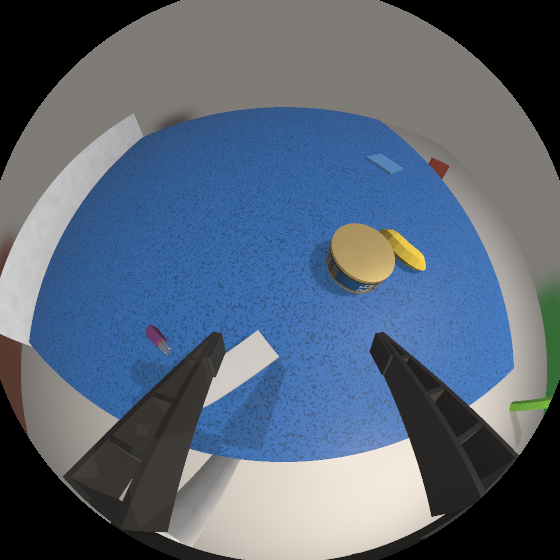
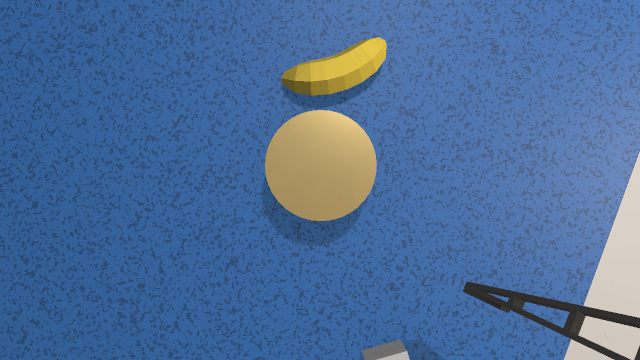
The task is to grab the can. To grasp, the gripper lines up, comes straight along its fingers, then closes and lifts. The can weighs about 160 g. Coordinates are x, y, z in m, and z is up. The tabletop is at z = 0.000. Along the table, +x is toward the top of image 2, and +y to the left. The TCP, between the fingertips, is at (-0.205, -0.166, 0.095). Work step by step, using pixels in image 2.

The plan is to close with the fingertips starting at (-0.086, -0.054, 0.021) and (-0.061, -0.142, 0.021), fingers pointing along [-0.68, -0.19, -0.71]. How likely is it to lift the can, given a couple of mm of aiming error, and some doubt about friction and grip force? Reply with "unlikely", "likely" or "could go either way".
Open fingertips: (263, 175) and (374, 144)
Their height above the table: 0.021 m
Way in: clear.
The fingers overlap it by 0.028 m from their tips.
Width at the pads: 0.084 m
Once gripped, the pads press on it head-on.
Weight: about 160 g
Center of mass: (320, 167)
The pads can hold that.
Answer: likely
